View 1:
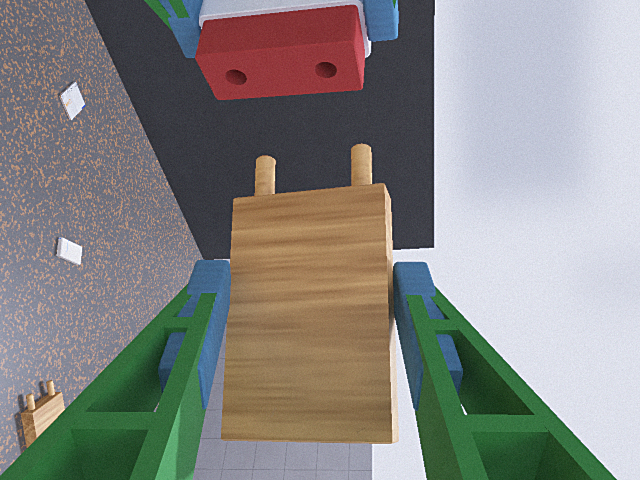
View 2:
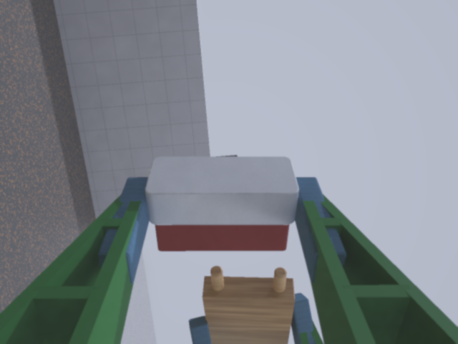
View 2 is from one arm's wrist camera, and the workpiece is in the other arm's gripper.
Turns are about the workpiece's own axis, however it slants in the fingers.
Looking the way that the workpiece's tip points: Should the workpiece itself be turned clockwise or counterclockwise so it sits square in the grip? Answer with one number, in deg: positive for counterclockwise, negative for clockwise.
-16
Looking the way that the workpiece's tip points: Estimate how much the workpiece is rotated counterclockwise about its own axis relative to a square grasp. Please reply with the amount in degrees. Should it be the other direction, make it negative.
16
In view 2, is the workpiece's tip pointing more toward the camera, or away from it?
Toward
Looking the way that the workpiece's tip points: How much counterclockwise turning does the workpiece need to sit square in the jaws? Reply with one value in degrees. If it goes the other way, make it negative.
-16
